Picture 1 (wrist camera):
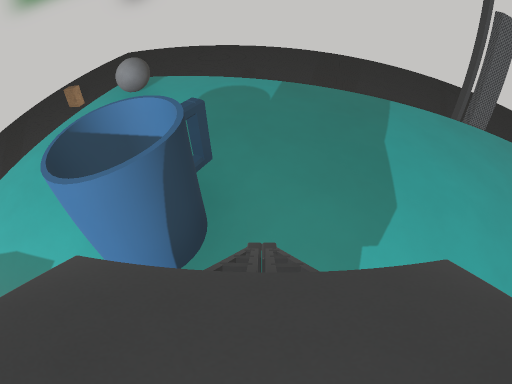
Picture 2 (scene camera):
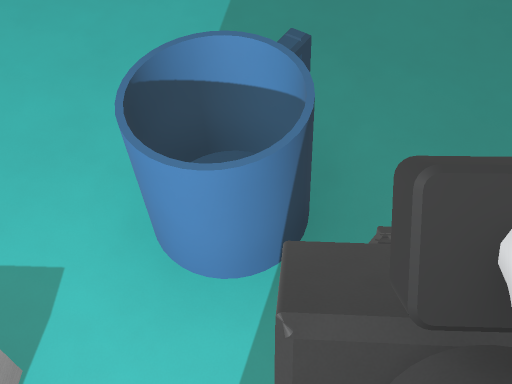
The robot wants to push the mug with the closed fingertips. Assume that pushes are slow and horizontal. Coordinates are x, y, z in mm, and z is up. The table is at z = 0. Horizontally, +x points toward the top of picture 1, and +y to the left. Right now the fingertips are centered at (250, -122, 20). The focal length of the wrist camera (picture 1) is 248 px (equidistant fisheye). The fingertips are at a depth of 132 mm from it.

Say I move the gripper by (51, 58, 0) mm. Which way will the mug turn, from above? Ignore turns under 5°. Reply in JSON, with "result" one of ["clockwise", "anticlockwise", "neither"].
{"result": "anticlockwise"}
